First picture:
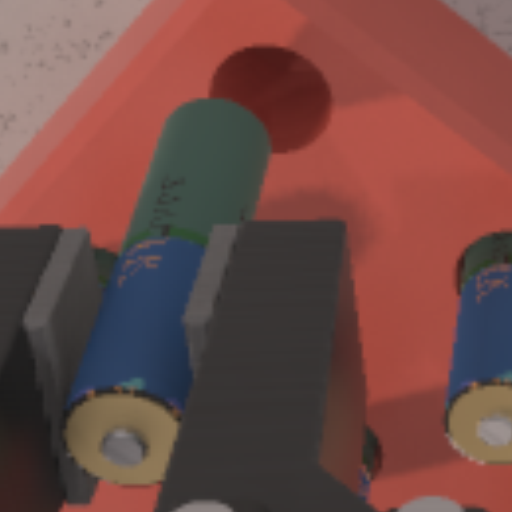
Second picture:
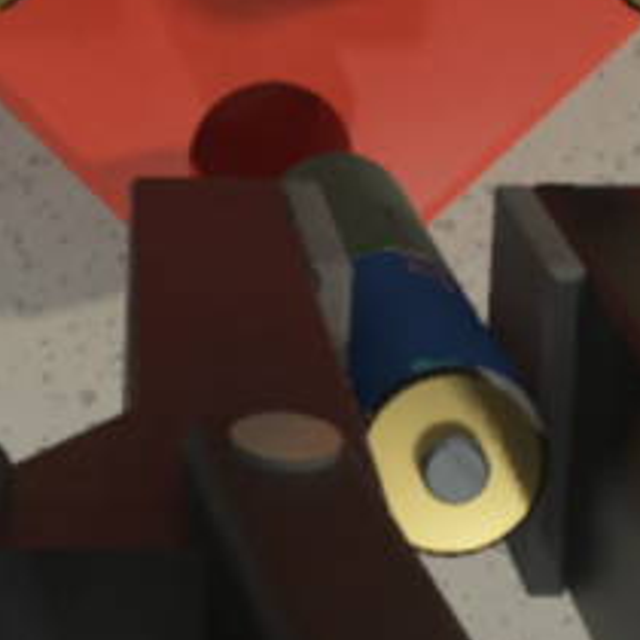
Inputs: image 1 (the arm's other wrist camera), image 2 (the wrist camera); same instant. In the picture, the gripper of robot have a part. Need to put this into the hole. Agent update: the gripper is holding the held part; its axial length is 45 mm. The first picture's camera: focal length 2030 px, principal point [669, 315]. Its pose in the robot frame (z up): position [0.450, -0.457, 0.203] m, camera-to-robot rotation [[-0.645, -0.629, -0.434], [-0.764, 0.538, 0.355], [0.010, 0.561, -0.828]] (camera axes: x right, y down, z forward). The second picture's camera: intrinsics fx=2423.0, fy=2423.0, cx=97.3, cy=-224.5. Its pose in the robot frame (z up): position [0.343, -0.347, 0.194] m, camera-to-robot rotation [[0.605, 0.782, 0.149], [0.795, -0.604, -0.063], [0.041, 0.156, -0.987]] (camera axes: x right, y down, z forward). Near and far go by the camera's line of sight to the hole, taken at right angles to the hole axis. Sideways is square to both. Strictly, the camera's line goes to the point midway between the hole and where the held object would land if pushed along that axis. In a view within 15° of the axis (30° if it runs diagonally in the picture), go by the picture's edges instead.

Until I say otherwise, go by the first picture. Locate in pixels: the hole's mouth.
[271, 100]

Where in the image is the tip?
[216, 142]

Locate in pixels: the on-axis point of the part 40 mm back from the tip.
[136, 408]

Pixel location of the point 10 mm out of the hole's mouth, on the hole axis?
[255, 149]

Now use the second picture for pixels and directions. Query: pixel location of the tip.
[336, 223]

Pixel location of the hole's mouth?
[270, 161]

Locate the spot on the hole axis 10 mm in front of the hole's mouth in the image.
[286, 205]

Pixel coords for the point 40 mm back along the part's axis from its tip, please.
[438, 435]

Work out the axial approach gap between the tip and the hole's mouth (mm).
10.4 mm

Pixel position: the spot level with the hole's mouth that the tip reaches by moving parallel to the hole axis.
[317, 176]

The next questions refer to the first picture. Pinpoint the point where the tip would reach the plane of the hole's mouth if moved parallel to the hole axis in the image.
[234, 91]

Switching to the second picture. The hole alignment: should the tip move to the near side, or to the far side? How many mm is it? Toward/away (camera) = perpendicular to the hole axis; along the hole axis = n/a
Near side, 2.3 mm

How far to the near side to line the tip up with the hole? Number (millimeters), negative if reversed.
2.3

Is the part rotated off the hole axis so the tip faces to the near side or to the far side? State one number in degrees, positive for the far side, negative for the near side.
3

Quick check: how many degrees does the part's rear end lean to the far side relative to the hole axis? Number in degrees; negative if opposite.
-3
